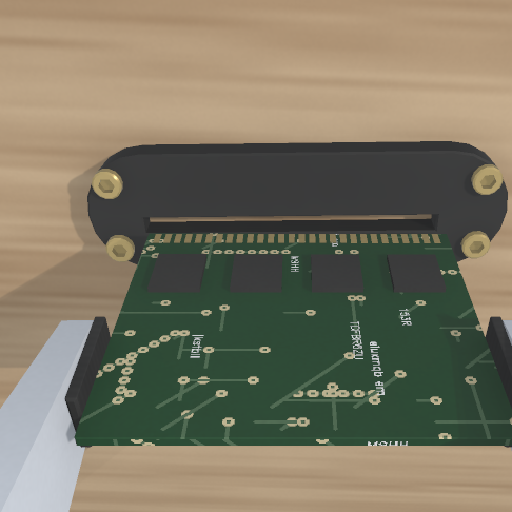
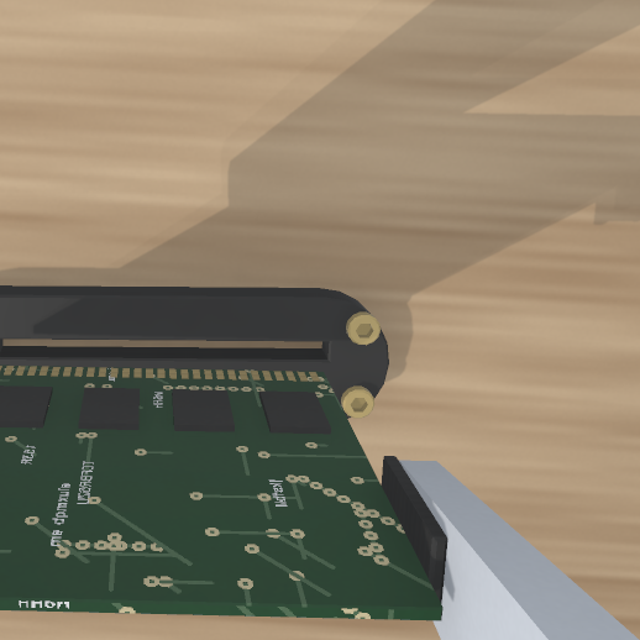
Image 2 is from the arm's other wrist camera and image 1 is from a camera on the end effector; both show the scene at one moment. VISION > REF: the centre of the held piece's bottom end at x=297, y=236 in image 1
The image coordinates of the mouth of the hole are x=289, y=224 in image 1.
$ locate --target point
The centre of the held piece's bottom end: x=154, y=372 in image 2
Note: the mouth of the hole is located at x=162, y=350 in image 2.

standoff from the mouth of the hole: 7 mm
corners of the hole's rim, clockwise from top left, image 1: x=142, y=218, x=437, y=215, x=435, y=230, x=145, y=233
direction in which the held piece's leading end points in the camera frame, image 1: [0.00, -0.62, 0.78]
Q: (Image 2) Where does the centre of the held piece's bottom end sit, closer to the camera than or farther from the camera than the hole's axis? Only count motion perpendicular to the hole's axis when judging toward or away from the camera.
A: farther
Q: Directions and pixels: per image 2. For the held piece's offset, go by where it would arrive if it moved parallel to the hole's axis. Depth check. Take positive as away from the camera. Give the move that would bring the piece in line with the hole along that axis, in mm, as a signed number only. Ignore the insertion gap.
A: -1
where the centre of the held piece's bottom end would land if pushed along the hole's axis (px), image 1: x=297, y=220
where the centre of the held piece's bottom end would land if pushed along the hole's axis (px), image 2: x=153, y=355
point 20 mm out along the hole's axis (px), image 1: x=289, y=275
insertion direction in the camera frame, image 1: [0.00, -0.62, 0.78]
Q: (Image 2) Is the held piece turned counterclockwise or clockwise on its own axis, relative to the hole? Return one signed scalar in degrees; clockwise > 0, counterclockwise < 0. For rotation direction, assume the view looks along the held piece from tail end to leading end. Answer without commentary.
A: 1
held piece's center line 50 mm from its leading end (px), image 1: x=298, y=411
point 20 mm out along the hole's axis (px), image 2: x=164, y=402
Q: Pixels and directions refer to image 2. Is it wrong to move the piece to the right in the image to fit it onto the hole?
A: No
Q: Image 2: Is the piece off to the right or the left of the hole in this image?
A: The left
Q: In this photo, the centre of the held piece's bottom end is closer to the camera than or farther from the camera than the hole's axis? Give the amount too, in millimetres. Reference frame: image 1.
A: closer, 1 mm
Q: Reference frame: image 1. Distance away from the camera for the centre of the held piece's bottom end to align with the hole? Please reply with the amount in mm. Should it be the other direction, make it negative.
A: 1
